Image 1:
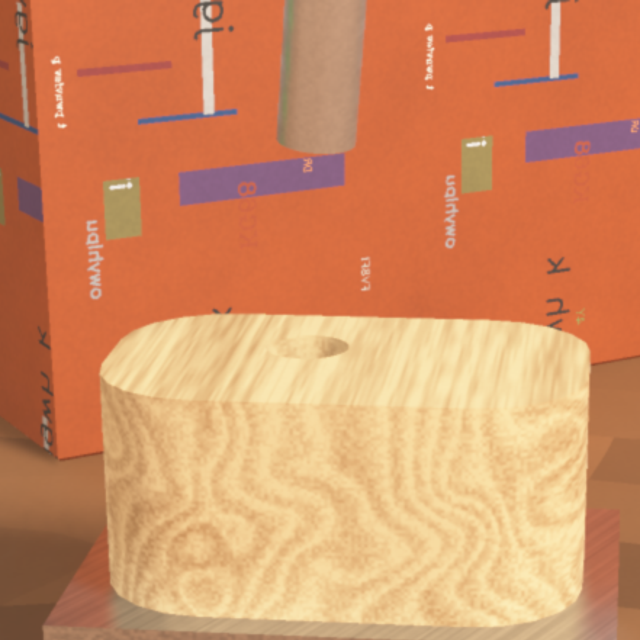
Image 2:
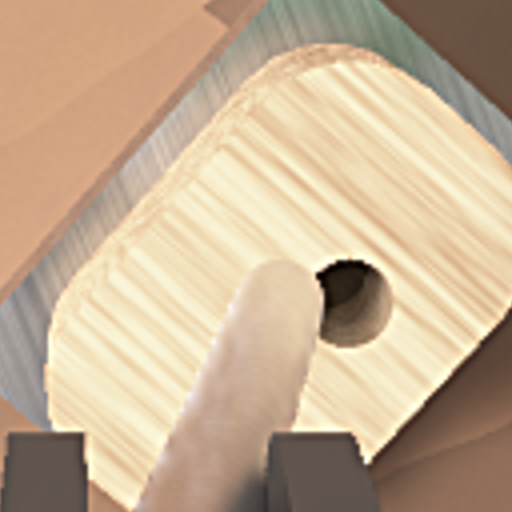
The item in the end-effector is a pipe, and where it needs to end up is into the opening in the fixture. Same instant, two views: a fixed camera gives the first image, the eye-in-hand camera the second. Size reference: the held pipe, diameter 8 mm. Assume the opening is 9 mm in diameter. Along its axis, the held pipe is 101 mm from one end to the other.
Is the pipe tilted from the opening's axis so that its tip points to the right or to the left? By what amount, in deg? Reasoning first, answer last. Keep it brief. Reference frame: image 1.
Tip at [316, 141]
10 mm back along its center line: [322, 42]
If it were straight, that would be at [314, 39]
The difference has a component of 8.2 px to the right
At about 10.21 px/mm, that's 8.2 / 10.21 = 0.8 mm
Its rear end leans asin(0.8 / 10) = 5° that way, so its tip points to the left
=> Left, 5 degrees
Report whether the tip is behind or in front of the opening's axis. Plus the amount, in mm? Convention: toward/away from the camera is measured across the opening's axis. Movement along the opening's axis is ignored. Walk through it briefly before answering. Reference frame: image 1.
Tip at [316, 141], opening at [307, 346]
Gap along the axis ≈ 24.2 mm
Pushed straight in, it lands at [319, 373]
Its miss has a component of 26.7 px toward the viewer
Scale that way ≈ 2.72 px/mm
Offset = 26.7 / 2.72 = 9.8 mm
=> In front, 9.8 mm
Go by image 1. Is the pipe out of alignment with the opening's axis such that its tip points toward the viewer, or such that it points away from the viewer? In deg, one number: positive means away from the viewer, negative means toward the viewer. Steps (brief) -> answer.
If it were straight, the pipe would be seen about 79° from end-on
It's seen about 72° from end-on
Its rear end leans 79 - 72 = 7° toward the viewer, so its tip points away from the viewer
=> 7
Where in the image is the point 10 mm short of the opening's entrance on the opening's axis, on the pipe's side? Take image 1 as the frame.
[306, 256]
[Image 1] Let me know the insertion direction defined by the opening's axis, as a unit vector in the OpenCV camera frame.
[0.00, 0.93, 0.36]
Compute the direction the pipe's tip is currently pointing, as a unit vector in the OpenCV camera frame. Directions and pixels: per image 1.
[-0.08, 0.88, 0.46]
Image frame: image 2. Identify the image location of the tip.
[279, 303]
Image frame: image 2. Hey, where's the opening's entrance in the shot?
[348, 303]
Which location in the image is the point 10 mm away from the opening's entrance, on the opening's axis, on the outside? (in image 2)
[360, 322]
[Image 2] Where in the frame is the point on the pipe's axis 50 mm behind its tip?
[233, 431]
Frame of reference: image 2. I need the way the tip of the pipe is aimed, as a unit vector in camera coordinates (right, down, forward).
[0.14, -0.25, 0.96]
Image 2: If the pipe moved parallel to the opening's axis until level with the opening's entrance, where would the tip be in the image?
[260, 260]
